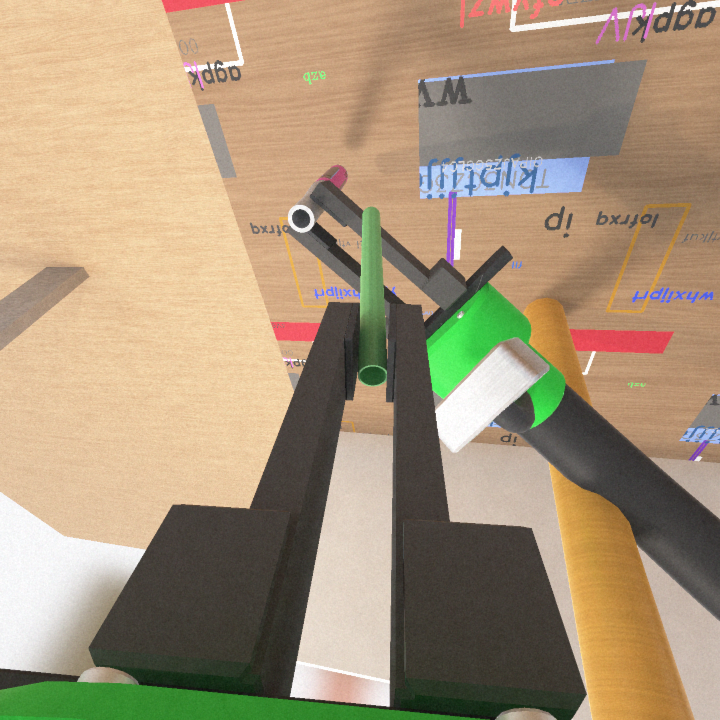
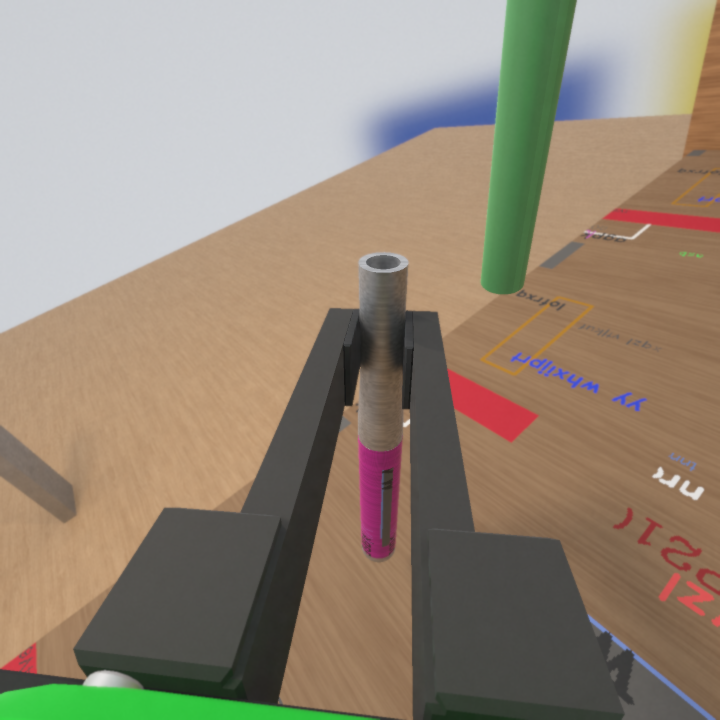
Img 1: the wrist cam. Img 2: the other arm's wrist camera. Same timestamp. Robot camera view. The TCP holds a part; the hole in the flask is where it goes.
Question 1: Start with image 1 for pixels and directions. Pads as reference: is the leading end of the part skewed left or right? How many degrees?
3° left

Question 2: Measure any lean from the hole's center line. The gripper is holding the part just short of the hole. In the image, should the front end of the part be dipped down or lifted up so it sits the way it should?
down

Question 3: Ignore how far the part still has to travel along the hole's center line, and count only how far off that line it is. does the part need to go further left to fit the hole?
yes

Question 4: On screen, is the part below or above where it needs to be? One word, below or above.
above

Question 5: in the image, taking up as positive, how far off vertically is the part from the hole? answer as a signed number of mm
+4.3 mm

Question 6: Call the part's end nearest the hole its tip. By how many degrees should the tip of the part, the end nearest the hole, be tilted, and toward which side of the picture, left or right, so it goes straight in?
4° to the right

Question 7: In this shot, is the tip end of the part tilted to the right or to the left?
It's tilted to the left.
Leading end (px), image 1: [371, 215]
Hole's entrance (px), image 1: [301, 218]
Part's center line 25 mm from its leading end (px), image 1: [371, 237]
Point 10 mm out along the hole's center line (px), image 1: [297, 223]
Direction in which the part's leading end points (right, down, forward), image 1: [0.02, -0.68, 0.74]
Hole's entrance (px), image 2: [383, 261]
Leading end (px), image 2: [502, 281]
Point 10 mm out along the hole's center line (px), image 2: [383, 228]
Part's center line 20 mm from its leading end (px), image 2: [514, 192]
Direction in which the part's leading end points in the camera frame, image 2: [0.13, 0.69, 0.71]
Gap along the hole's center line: 8.1 mm
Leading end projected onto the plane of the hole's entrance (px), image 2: [495, 313]
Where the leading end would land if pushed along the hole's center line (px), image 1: [372, 211]
